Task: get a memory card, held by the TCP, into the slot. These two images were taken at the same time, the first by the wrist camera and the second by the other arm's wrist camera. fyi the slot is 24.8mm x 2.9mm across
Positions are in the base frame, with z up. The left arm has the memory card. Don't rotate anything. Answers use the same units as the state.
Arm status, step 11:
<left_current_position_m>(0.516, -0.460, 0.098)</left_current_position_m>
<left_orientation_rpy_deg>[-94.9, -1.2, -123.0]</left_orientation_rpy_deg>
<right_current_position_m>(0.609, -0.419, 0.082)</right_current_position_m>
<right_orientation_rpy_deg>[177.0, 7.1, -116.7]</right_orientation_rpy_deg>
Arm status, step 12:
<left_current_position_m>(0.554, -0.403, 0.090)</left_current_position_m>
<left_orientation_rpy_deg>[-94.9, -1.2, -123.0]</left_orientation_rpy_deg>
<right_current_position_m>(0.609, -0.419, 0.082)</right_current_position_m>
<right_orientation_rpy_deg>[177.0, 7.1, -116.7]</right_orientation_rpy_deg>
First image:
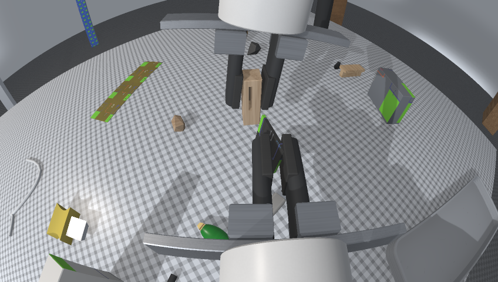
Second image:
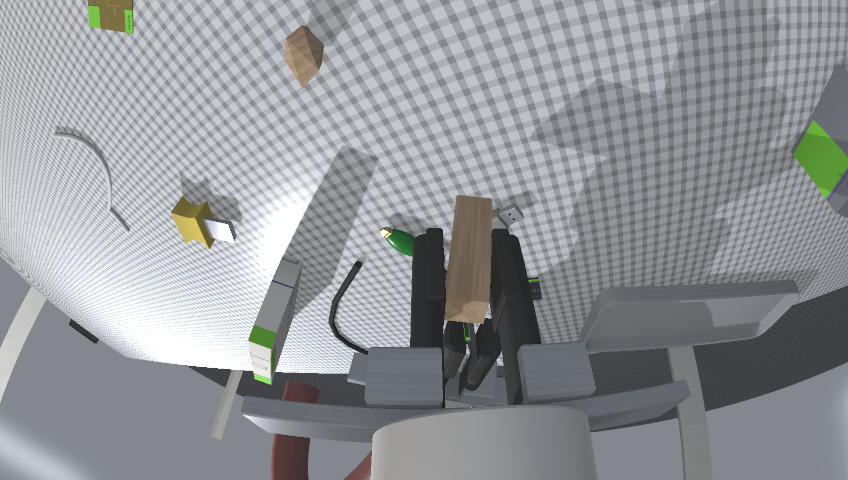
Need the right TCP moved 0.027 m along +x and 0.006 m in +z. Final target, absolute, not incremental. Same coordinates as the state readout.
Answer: (0.636, -0.419, 0.088)

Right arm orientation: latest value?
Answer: [177.0, 7.1, -116.7]
